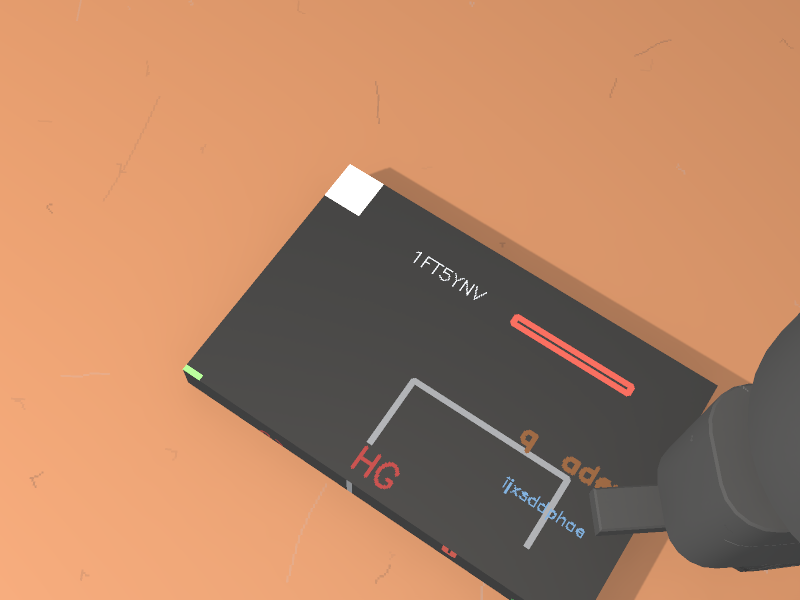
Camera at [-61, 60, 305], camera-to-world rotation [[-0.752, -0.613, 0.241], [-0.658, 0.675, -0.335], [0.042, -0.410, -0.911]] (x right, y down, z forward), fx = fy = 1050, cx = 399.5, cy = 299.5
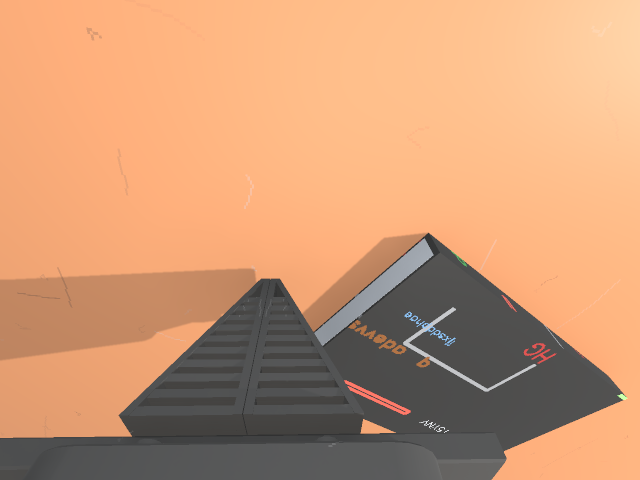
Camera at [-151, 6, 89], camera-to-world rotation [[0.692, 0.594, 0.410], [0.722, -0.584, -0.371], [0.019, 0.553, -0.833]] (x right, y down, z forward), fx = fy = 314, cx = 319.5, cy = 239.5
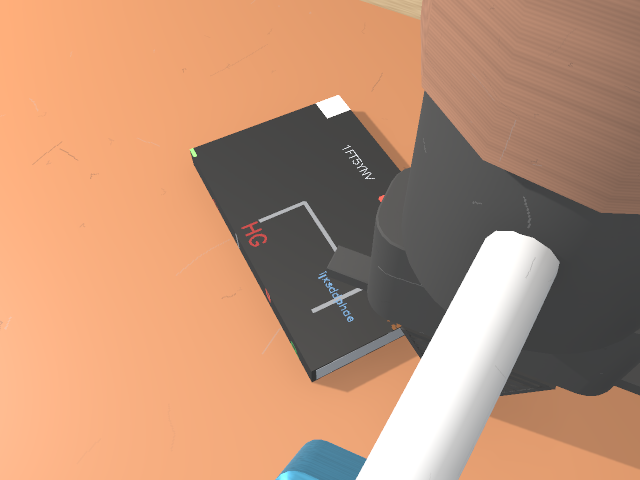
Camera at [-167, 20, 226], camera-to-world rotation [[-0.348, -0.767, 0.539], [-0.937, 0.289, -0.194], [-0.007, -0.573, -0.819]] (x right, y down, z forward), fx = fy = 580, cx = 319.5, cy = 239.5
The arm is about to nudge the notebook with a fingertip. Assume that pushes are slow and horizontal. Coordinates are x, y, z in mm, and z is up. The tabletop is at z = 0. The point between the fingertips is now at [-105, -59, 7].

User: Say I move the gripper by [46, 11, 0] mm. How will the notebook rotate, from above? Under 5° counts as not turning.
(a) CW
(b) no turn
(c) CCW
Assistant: b

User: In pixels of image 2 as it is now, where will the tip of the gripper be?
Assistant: [376, 343]

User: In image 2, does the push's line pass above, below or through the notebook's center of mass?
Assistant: Through it

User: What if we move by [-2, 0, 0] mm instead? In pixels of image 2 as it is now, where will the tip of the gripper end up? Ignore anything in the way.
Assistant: [267, 293]

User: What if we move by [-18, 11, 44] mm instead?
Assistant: [214, 377]

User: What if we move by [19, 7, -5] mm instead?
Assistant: [323, 305]

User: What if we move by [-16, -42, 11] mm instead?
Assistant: [156, 355]
